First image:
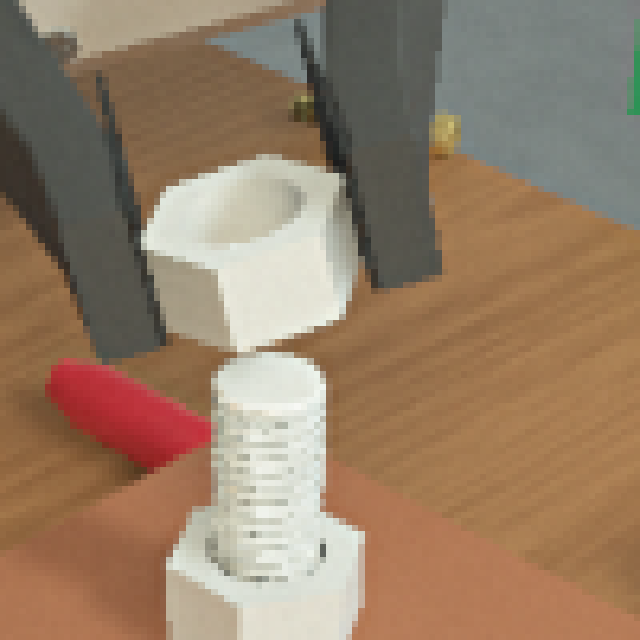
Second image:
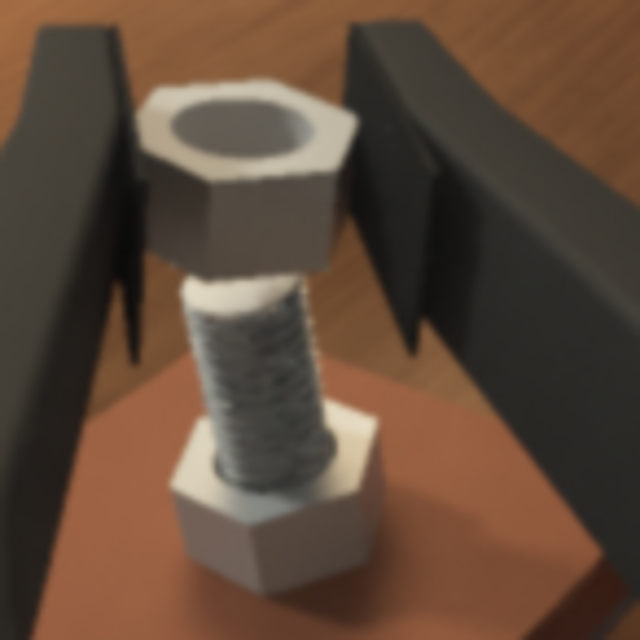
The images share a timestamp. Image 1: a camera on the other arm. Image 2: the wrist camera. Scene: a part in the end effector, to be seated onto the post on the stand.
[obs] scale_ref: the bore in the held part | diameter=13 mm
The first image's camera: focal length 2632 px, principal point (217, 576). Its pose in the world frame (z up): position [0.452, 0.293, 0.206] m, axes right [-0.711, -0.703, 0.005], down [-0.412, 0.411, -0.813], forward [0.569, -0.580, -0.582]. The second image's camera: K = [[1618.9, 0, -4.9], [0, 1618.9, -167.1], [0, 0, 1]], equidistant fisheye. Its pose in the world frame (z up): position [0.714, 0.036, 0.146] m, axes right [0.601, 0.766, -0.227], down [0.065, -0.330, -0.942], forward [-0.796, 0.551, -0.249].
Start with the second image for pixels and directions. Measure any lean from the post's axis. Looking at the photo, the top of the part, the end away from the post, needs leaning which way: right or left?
left
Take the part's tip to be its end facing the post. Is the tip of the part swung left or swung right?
It's swung left.
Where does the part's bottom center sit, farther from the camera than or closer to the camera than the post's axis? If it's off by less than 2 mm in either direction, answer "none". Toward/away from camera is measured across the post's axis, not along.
Closer
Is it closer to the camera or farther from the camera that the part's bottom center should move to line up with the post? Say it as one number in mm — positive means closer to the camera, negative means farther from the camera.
-3.7
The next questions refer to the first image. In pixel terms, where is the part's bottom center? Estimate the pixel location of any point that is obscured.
(263, 295)
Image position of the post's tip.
(269, 379)
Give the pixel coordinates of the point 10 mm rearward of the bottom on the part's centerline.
(242, 212)
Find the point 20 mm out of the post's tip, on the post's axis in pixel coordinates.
(273, 208)
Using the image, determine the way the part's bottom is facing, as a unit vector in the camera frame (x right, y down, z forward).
[0.22, 0.78, 0.59]
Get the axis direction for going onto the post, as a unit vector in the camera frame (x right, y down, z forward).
[-0.01, 0.81, 0.58]
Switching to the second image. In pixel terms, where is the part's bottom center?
(236, 228)
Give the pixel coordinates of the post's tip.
(241, 280)
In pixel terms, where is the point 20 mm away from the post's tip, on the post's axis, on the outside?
(204, 96)
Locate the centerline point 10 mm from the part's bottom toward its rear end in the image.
(242, 129)
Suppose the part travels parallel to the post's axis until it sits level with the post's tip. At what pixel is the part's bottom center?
(250, 299)
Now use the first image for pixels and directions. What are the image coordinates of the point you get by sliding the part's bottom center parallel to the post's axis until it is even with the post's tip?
(261, 361)
